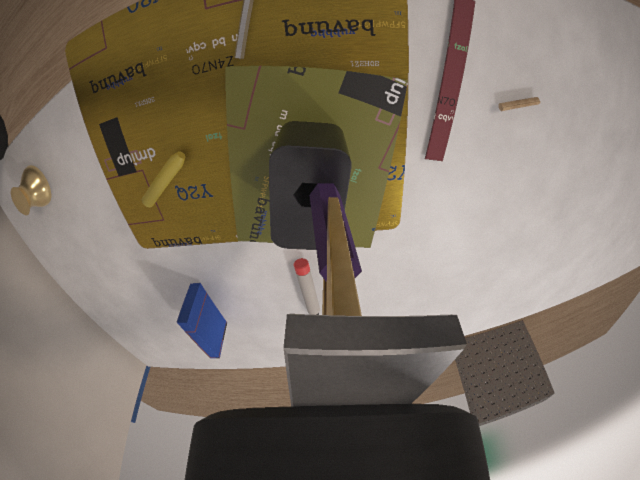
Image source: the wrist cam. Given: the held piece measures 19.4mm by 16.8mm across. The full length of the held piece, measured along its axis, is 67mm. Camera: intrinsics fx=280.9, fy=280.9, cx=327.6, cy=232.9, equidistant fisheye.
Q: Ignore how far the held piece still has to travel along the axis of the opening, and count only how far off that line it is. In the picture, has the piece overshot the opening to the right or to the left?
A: It has overshot to the right.
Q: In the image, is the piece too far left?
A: No
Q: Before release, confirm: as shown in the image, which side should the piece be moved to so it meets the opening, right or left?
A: Left
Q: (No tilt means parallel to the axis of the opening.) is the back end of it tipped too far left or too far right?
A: right
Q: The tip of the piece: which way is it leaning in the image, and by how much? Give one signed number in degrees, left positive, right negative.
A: 5°
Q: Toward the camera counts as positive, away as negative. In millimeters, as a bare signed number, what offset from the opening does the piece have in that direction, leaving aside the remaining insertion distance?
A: 1.6
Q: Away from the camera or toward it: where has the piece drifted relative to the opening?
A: Toward it
